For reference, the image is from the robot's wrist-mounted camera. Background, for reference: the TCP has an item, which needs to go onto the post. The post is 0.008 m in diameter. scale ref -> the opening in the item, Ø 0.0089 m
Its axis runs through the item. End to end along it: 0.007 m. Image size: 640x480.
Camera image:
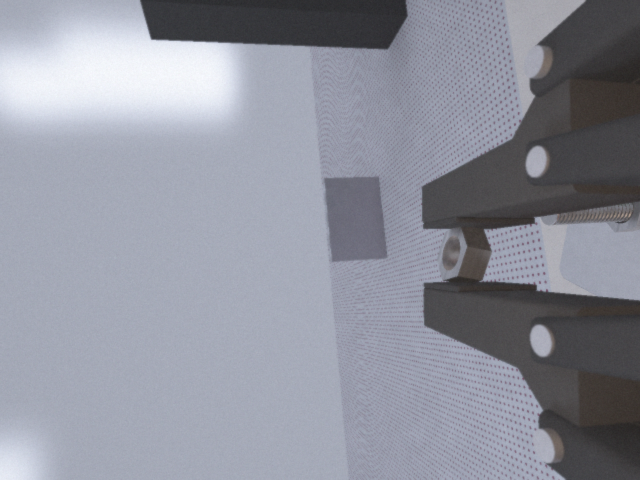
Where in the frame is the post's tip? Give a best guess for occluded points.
(548, 212)
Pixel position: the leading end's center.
(475, 257)
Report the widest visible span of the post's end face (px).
27 px
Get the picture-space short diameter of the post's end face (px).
19 px
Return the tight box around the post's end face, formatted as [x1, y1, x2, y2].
[539, 198, 558, 225]
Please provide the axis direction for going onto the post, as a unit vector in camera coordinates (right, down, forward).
[0.98, -0.06, 0.21]
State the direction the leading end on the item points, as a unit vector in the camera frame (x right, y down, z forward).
[0.97, 0.18, 0.19]
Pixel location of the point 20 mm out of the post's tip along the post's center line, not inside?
(485, 214)
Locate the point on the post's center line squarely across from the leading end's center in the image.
(454, 216)
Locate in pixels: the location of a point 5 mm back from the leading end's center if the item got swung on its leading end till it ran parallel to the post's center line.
(457, 259)
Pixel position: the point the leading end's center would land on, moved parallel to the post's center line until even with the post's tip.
(576, 250)
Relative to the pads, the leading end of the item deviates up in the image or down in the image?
down
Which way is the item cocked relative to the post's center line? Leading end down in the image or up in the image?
down
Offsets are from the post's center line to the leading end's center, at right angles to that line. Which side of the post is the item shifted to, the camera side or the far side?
The camera side, 9.5 mm.
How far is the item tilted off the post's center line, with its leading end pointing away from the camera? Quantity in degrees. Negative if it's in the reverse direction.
-1
